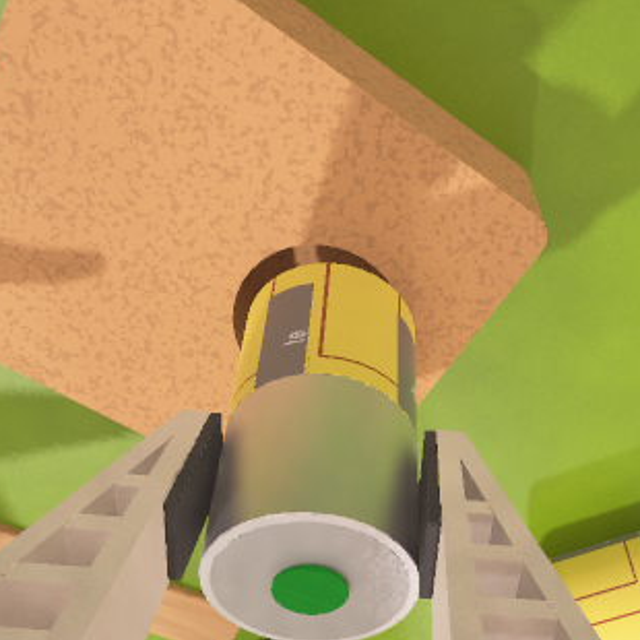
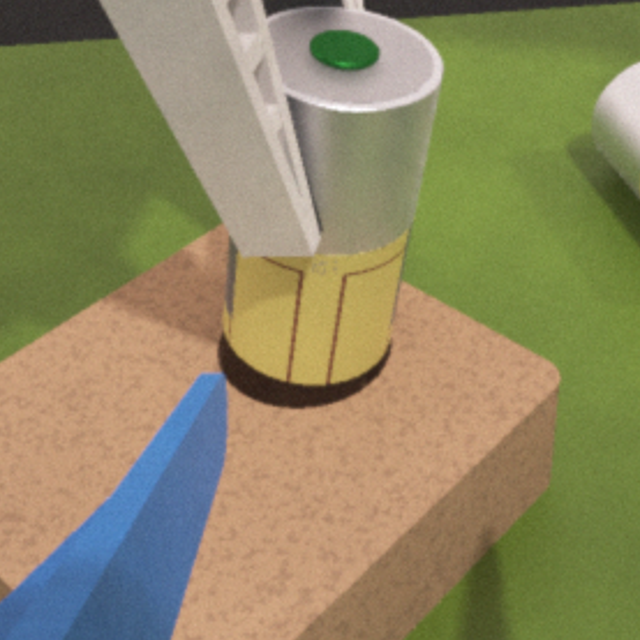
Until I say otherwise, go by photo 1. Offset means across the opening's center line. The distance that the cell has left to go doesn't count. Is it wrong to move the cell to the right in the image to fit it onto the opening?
Yes
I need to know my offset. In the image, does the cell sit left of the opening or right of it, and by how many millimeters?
Right of it, 3 mm
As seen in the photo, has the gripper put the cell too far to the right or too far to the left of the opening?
It has put it too far to the right.
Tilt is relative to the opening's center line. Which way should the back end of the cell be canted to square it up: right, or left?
It should be canted left.
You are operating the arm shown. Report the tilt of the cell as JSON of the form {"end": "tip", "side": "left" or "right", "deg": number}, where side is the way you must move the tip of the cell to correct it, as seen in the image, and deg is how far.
{"end": "tip", "side": "right", "deg": 2}
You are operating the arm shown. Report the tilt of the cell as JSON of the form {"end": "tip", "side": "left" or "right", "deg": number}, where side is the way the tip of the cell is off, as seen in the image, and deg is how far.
{"end": "tip", "side": "left", "deg": 2}
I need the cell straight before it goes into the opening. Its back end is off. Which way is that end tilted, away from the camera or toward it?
Away from the camera.
